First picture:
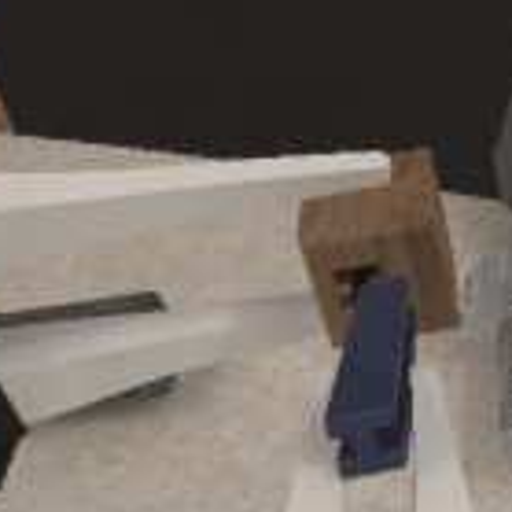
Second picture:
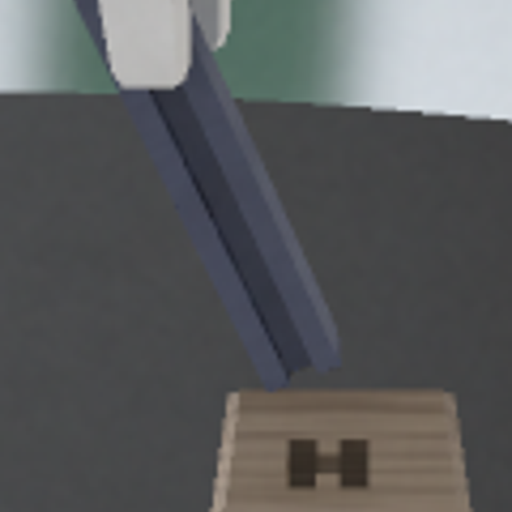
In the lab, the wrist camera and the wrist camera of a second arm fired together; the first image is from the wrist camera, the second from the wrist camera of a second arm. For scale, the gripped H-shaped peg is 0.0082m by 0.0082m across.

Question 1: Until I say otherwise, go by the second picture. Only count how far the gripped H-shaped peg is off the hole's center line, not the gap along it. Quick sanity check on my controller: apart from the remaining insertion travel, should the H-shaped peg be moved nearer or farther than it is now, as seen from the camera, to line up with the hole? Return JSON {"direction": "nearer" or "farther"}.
{"direction": "nearer"}
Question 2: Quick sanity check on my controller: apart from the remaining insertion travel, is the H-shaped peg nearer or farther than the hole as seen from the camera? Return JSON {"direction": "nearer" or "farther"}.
{"direction": "farther"}
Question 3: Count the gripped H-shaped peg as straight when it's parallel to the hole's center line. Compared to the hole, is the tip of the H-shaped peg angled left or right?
Right.
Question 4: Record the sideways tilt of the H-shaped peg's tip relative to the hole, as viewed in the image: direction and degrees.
Right, 21.2°
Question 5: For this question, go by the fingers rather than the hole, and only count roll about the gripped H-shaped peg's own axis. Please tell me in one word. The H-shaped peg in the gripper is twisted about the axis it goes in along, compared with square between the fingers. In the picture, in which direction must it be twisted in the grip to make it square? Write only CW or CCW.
CW
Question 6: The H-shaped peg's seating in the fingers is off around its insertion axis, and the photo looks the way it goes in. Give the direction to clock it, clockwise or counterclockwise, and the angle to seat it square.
clockwise, 14.5°
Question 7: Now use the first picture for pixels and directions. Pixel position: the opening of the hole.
(360, 286)
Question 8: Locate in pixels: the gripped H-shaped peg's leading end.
(389, 301)
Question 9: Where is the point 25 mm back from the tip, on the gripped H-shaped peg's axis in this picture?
(381, 349)
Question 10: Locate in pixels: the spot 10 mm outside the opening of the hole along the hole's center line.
(360, 320)
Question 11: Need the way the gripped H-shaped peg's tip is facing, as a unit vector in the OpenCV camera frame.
[0.08, -0.36, 0.93]
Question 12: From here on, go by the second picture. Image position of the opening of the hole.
(327, 463)
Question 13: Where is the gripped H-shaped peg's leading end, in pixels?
(304, 362)
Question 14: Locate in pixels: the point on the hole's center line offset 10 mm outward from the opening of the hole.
(327, 384)
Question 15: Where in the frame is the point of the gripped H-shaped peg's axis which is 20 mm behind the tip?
(228, 202)
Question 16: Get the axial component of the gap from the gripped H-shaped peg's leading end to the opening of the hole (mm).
9.2
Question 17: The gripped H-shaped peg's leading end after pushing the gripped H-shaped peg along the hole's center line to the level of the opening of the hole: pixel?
(305, 433)
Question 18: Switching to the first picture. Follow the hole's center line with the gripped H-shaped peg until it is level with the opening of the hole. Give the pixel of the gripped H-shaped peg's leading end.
(388, 270)
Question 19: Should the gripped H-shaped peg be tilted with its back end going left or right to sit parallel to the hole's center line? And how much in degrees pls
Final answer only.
3.7° right
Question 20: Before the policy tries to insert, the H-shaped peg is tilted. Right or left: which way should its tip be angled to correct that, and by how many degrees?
Left, 3.7 degrees
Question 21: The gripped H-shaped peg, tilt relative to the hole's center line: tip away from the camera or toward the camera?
away
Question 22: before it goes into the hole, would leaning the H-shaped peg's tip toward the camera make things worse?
no
